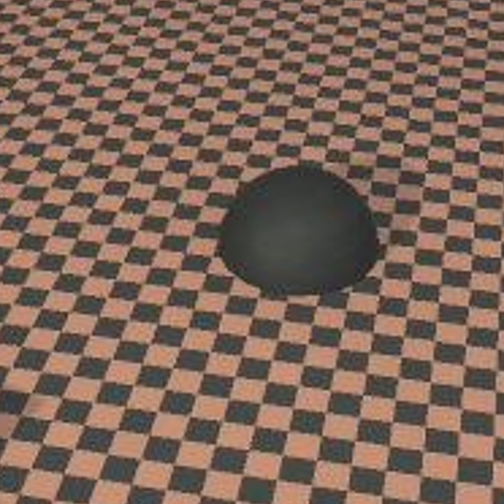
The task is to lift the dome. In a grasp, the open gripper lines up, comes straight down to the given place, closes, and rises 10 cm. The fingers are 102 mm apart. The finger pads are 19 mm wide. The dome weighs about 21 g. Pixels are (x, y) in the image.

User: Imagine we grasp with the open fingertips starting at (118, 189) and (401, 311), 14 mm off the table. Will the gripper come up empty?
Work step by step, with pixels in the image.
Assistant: Way in: clear.
The fingers overlap it by 6 mm from their tips.
They meet a corner or a slope.
That's too steep for friction to hold.
Answer: Yes.
